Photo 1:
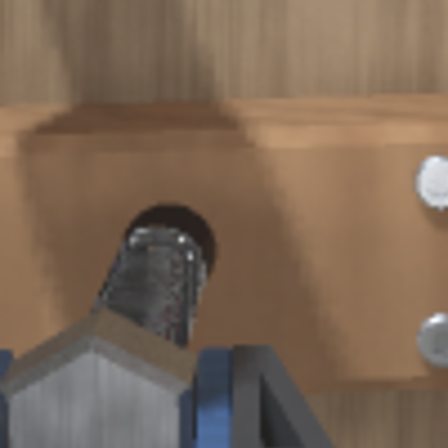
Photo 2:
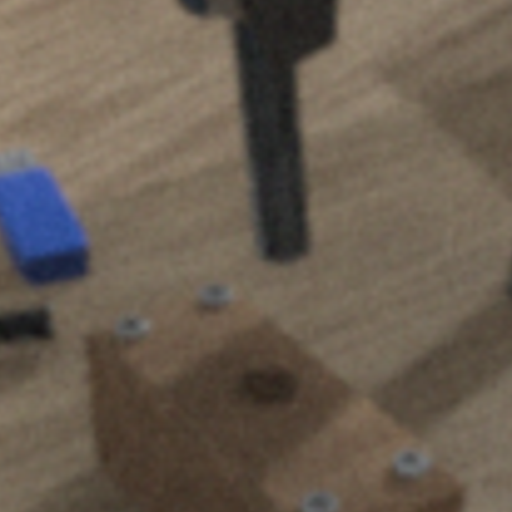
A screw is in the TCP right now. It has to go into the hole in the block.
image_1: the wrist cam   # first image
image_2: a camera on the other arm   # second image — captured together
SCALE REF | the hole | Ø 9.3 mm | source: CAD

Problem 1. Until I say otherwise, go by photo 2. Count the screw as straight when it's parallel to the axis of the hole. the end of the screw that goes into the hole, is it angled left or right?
right
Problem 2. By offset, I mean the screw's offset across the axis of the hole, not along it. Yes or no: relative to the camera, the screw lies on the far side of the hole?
Yes
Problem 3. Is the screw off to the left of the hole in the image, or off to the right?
It's off to the right.
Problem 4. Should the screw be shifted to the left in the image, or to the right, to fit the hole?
It should be shifted to the left.
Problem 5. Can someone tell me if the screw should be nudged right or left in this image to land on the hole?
It should be nudged left.
